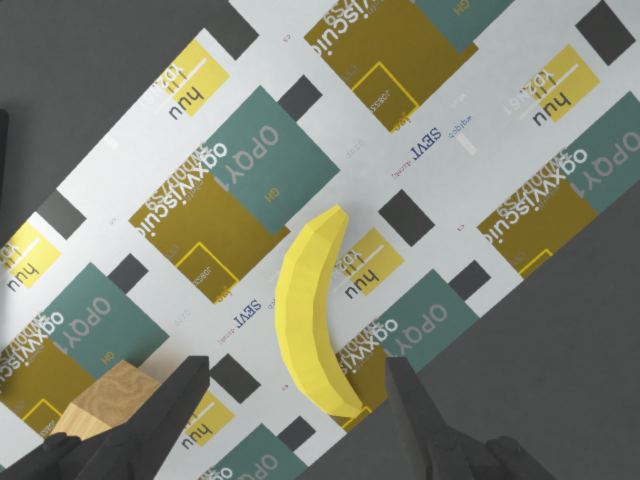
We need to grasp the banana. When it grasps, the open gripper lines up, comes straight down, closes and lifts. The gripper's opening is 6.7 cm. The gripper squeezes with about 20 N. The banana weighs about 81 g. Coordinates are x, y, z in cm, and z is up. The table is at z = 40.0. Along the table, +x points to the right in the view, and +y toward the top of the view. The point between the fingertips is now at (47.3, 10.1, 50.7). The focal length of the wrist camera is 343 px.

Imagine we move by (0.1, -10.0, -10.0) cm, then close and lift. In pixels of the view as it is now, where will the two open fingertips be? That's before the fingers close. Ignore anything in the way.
(262, 431) and (357, 432)

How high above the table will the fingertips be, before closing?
0.6 cm

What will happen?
The fingers miss it, and close on air.

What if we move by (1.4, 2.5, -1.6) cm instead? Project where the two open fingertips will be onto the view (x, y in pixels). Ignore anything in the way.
(252, 295) and (412, 295)

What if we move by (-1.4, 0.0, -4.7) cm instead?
(212, 324) and (341, 325)

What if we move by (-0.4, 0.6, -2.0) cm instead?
(215, 335) and (369, 336)

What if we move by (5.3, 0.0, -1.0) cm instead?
(346, 359) and (511, 360)
